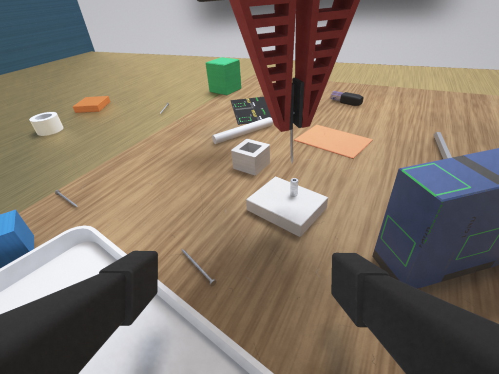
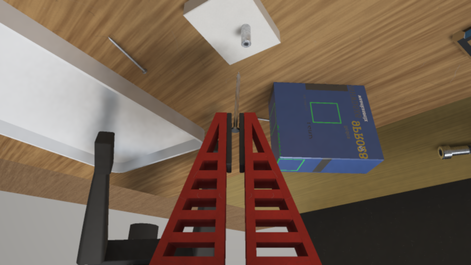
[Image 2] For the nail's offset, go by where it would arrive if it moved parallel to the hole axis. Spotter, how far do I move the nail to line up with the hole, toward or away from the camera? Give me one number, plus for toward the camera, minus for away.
+3.3 mm

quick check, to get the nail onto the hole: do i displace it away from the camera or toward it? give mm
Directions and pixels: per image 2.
toward the camera, 3.3 mm

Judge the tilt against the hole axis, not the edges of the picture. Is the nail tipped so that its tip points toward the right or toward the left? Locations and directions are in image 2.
Its tip points toward the right.

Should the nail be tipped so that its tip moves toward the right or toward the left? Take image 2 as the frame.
Its tip should move toward the left.

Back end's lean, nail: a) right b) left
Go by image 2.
b

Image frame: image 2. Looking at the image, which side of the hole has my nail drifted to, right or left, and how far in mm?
Left, 4.1 mm
